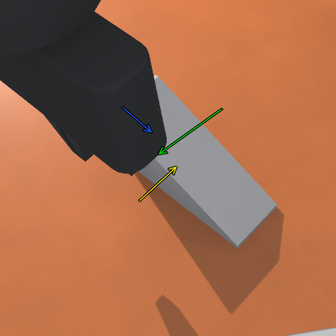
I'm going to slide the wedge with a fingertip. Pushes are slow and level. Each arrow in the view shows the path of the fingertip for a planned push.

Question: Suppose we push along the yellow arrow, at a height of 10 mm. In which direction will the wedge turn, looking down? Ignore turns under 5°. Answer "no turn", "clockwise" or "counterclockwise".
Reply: no turn
